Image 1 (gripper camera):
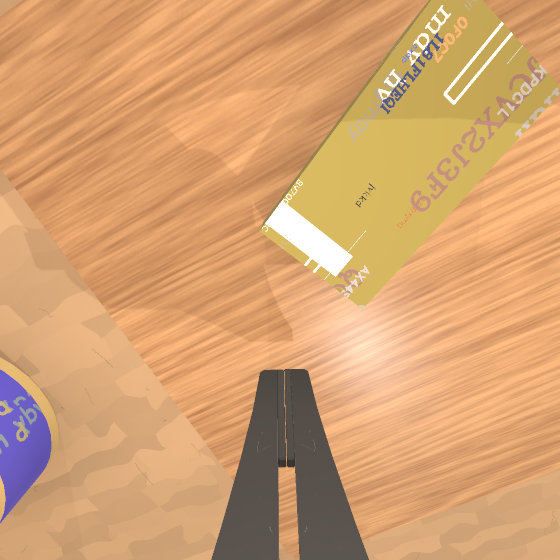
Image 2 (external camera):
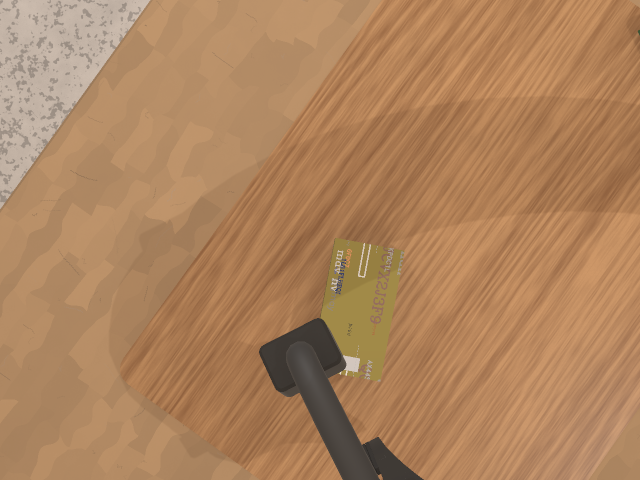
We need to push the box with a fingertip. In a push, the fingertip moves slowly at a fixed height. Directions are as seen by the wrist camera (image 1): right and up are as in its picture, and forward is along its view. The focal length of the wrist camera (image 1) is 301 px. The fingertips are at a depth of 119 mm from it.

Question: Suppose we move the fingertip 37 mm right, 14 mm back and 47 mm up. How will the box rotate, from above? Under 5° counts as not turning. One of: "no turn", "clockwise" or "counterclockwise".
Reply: counterclockwise

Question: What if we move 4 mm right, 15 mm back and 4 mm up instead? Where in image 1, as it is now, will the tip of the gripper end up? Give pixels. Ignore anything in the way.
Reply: [297, 375]

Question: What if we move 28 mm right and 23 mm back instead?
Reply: [371, 394]

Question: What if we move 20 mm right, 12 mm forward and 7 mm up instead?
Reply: [328, 349]

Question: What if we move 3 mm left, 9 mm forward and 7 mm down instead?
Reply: [275, 383]

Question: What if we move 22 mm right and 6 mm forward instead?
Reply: [336, 368]
